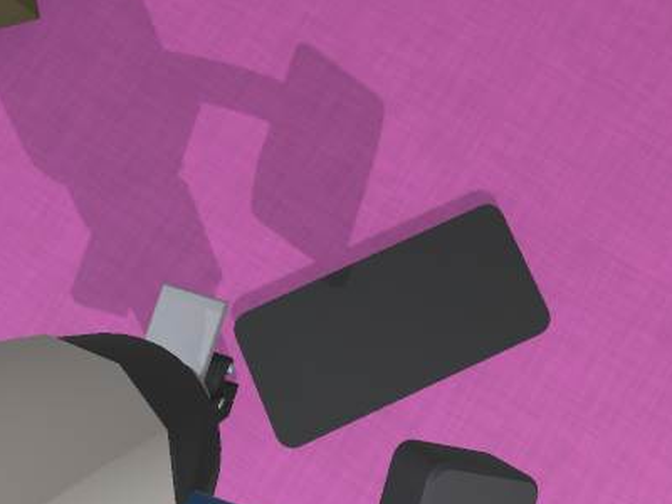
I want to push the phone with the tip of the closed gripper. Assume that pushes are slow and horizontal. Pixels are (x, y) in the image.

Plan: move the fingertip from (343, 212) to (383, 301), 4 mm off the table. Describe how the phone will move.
It slides along with almost no turn.
